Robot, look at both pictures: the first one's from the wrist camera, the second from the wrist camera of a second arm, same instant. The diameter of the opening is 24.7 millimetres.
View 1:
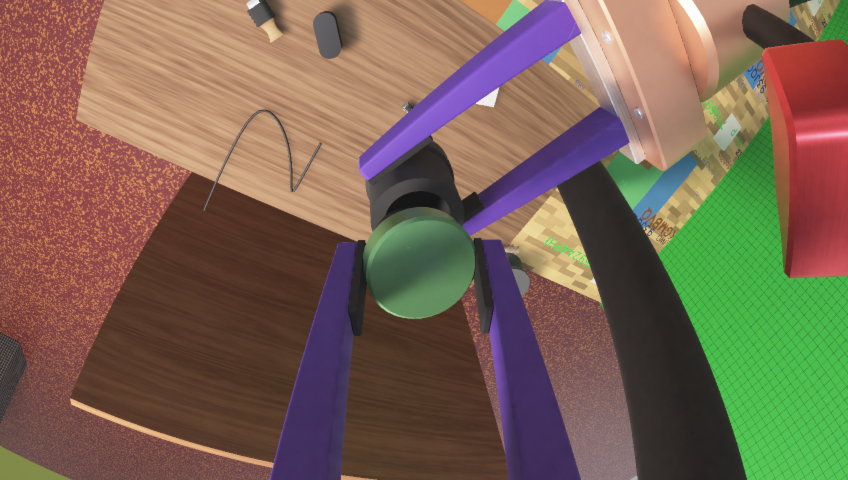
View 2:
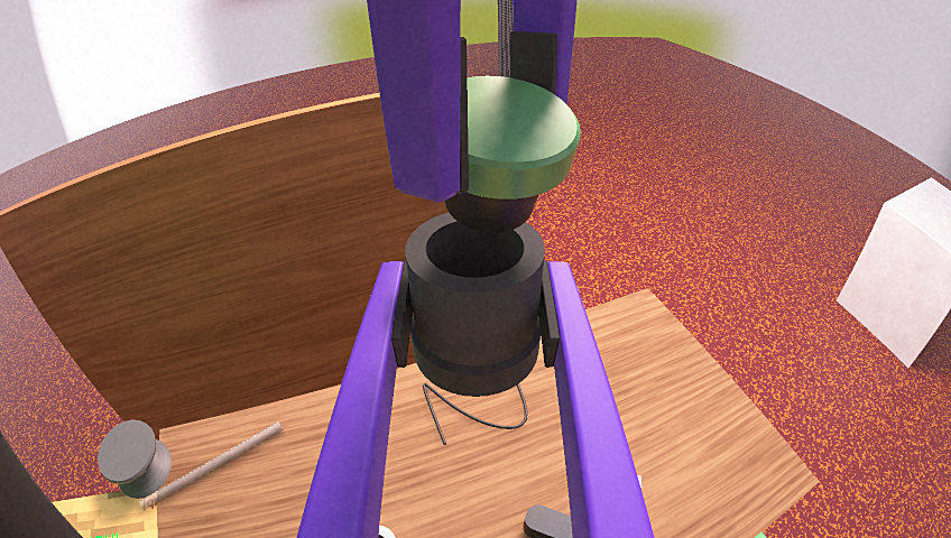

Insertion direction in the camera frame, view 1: [-0.13, -0.59, 0.80]
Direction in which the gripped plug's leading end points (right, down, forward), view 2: [-0.08, 0.60, 0.80]

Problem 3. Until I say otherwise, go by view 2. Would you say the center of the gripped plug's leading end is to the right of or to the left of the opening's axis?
Right

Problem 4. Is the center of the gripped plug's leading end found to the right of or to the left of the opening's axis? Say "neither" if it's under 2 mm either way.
Right
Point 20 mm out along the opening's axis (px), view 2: [474, 174]

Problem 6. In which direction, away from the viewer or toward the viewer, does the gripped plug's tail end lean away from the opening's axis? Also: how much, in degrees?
14° toward

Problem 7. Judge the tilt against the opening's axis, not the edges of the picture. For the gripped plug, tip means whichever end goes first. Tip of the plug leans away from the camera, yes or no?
Yes
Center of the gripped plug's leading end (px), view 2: [489, 199]
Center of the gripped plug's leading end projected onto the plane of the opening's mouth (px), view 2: [488, 234]
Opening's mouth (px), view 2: [474, 245]
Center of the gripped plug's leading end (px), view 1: [404, 238]
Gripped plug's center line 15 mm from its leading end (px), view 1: [415, 256]
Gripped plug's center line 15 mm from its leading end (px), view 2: [495, 152]
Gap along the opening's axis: 10 mm
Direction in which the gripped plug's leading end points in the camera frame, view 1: [-0.27, -0.39, 0.88]
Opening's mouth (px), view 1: [418, 220]
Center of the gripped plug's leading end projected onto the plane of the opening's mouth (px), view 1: [401, 221]

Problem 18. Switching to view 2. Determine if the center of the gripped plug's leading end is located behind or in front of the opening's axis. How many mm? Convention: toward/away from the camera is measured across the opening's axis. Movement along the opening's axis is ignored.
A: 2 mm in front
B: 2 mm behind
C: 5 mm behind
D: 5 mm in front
C

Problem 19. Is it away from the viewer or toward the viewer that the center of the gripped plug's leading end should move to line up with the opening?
Toward

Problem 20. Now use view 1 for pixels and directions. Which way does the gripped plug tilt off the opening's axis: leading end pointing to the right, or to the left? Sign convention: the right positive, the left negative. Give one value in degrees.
-10

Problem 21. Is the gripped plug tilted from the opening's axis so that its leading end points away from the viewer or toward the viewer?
Away
